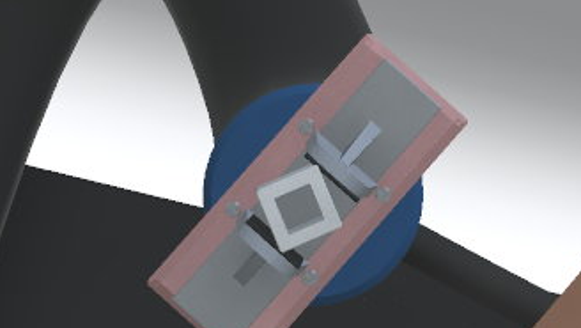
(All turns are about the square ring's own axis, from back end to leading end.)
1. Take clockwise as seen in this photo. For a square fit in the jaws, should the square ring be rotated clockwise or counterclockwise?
Counterclockwise
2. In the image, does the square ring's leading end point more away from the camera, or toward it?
Toward
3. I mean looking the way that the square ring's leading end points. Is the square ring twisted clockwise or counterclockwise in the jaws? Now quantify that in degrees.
26° counterclockwise
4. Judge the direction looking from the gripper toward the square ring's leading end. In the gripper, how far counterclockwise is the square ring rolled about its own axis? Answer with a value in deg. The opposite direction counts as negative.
26
